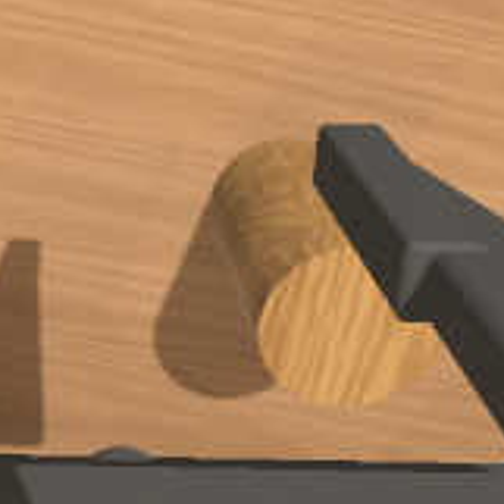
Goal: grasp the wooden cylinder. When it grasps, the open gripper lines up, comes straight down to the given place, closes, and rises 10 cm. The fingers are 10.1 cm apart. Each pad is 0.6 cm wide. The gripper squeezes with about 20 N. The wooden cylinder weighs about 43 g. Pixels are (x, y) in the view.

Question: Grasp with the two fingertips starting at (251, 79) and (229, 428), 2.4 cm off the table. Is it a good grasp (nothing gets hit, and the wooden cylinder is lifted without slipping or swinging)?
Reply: No
